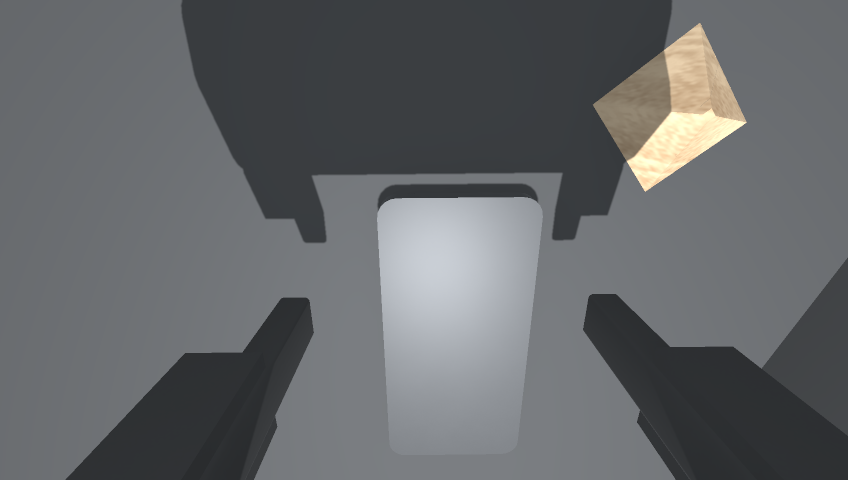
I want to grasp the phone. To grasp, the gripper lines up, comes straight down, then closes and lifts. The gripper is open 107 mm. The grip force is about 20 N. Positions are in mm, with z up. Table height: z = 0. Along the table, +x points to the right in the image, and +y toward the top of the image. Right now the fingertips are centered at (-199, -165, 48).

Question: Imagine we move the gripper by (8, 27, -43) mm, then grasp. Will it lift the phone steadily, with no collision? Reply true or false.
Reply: true

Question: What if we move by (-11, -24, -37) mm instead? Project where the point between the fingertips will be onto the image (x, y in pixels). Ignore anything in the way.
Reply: (421, 314)

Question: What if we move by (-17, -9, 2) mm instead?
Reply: (406, 334)

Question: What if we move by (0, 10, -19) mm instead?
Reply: (446, 269)

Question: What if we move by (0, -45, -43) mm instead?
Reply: (441, 342)

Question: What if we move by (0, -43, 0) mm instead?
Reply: (446, 399)

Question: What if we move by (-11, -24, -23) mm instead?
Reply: (421, 331)

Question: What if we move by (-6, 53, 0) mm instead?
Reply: (434, 180)

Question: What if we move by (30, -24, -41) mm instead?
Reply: (499, 310)
